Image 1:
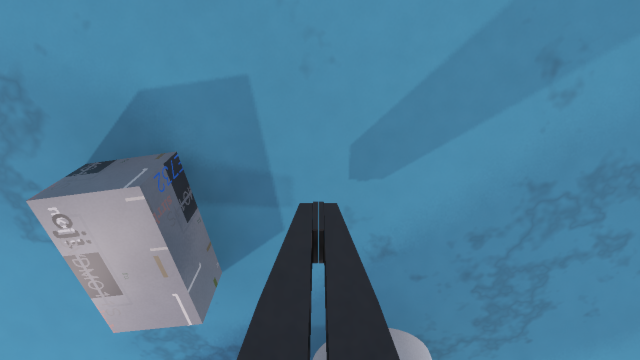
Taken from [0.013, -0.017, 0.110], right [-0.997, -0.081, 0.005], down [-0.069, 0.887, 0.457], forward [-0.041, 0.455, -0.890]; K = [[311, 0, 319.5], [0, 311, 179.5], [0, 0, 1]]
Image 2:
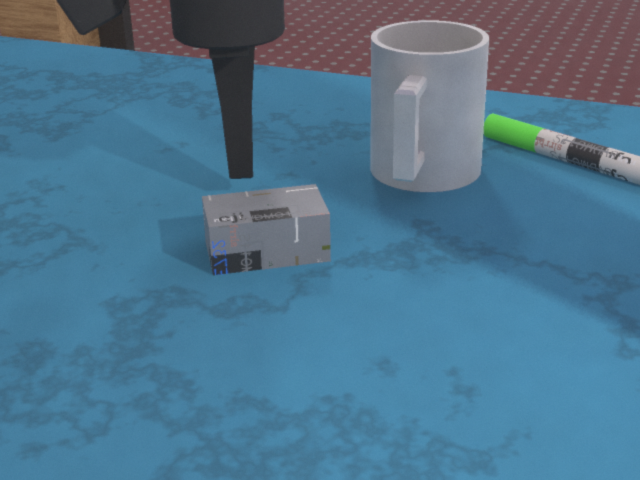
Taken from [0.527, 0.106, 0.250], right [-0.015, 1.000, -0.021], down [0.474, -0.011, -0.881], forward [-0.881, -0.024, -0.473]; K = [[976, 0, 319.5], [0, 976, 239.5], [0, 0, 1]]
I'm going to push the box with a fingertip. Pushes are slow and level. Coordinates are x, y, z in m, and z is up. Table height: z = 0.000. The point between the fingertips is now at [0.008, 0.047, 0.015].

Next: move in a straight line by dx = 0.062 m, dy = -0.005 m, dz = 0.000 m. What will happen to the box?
It slides, and turns counterclockwise by about 25° (seen from above).
